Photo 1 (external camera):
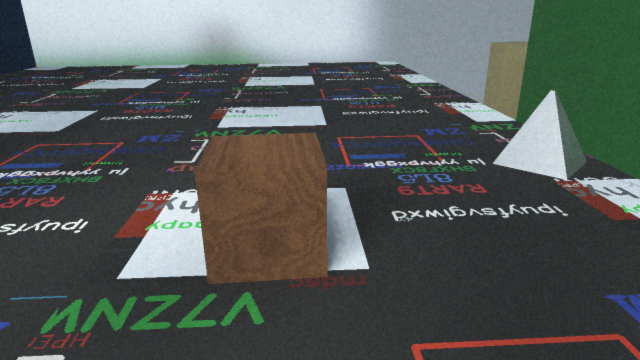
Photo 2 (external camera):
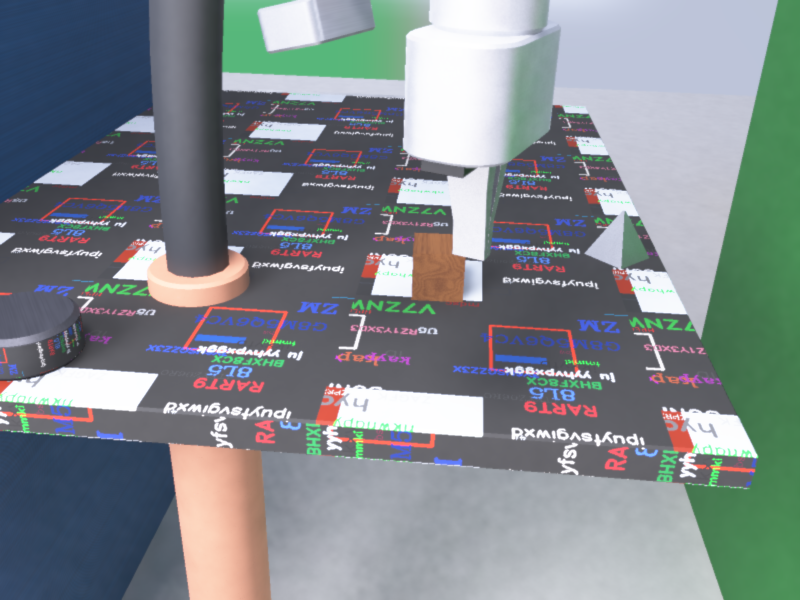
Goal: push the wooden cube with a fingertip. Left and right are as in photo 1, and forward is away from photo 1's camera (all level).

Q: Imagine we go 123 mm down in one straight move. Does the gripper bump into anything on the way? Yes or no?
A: No
